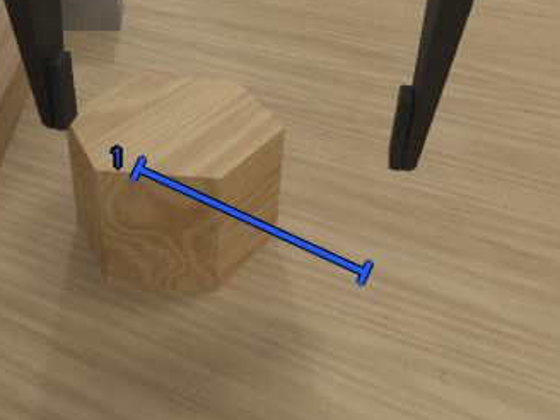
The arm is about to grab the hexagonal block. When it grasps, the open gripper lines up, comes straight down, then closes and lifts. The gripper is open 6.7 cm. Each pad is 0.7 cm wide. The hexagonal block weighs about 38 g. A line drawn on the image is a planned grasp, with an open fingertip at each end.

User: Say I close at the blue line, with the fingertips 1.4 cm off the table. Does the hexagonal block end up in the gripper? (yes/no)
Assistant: no
